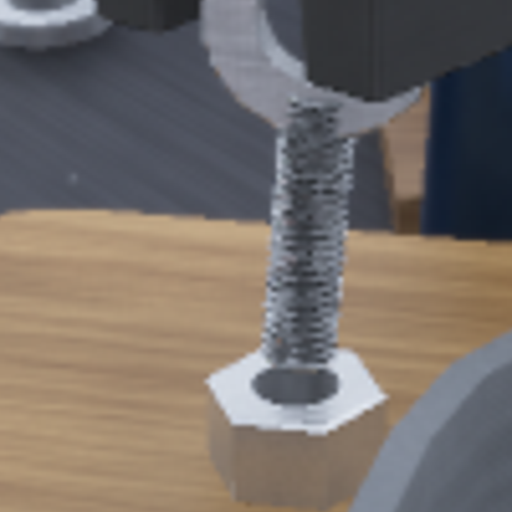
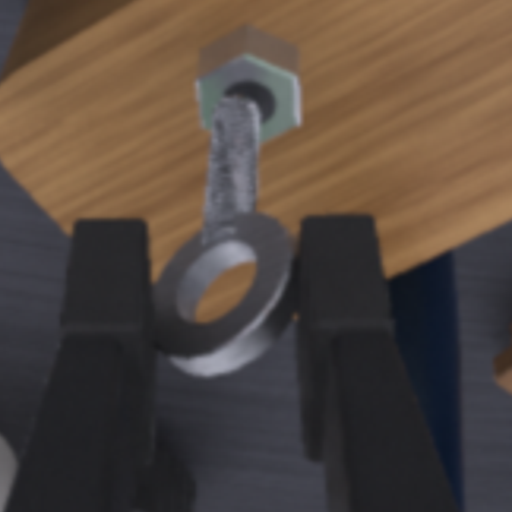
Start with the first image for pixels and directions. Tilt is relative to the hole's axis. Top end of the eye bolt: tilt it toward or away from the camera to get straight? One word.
toward
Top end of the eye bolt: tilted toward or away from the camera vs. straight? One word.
away
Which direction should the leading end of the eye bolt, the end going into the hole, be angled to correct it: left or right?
right
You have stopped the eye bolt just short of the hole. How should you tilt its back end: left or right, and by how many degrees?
Left, 5°
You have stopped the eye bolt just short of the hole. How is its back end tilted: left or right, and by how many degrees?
Right, 5°
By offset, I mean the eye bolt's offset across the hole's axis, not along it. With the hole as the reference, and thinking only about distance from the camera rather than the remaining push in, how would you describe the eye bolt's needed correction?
Further from the camera
